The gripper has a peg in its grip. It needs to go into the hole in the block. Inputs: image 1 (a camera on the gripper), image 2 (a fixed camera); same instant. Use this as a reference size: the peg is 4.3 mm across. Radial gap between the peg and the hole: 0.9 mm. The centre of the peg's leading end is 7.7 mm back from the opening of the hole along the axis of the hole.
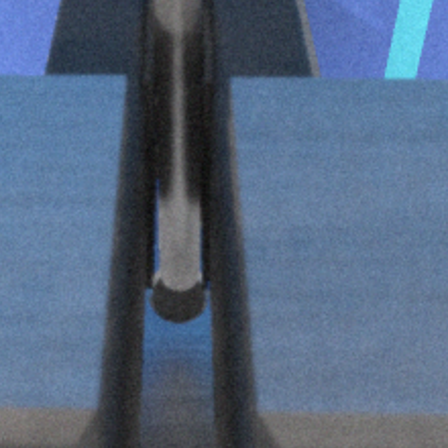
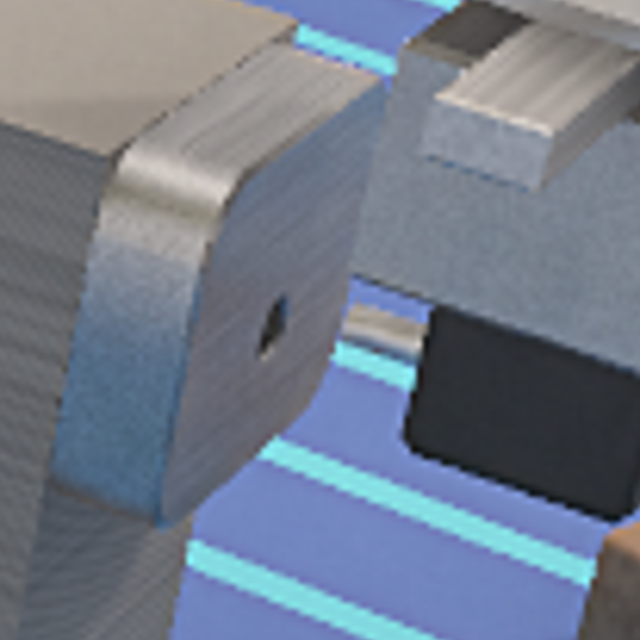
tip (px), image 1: (179, 271)
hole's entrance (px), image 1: (178, 292)
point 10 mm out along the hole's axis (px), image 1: (178, 227)
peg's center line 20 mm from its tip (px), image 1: (178, 126)
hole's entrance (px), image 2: (273, 328)
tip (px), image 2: (350, 323)
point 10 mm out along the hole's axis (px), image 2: (366, 359)
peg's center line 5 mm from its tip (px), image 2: (397, 338)
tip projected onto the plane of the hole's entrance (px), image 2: (279, 299)
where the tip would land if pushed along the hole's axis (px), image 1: (179, 321)

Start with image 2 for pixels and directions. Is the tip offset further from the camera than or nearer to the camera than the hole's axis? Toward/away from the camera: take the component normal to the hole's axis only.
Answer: nearer

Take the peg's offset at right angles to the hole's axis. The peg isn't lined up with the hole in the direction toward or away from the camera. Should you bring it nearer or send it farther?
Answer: Farther
